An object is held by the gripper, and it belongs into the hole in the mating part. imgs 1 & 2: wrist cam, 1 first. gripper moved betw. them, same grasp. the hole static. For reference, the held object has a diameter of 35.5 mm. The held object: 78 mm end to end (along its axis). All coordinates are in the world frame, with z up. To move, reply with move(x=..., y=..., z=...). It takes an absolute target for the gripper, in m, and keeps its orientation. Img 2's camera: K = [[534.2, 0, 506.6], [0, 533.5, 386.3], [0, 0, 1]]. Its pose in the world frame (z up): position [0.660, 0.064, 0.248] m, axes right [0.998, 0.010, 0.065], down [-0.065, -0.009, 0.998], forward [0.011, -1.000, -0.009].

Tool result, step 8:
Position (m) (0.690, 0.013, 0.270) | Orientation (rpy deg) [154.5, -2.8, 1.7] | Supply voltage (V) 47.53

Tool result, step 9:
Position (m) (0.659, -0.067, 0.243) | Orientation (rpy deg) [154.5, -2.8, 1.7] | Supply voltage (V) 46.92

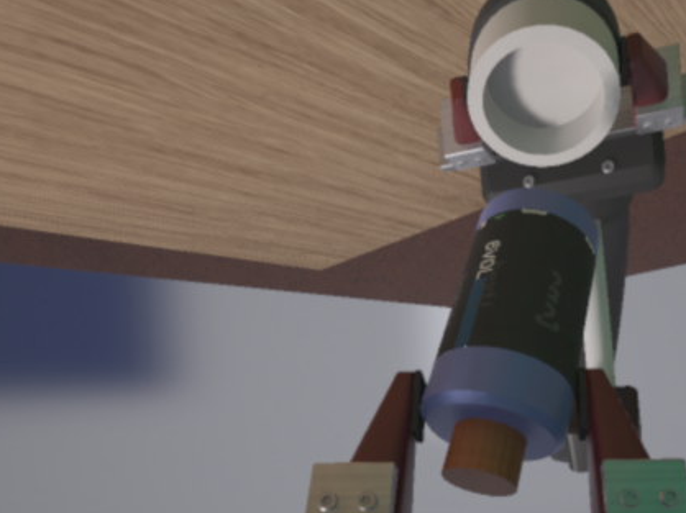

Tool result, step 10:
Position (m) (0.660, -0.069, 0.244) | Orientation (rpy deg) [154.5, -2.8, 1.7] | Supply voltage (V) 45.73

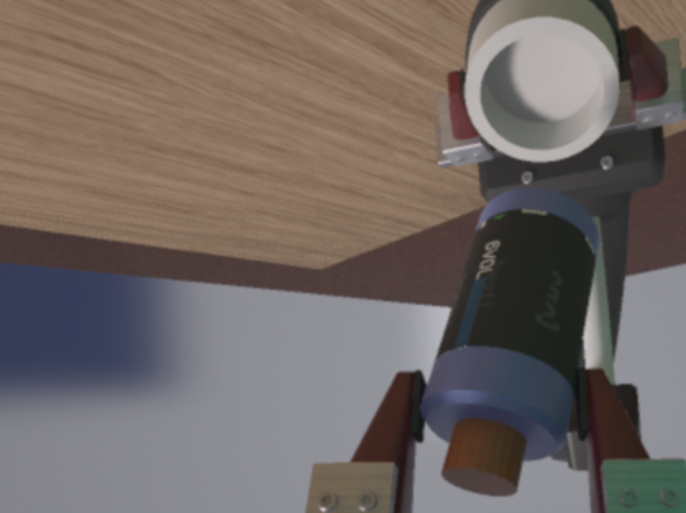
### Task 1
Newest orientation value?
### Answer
[154.5, -2.8, 1.7]
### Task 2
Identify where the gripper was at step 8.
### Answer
(0.690, 0.013, 0.270)
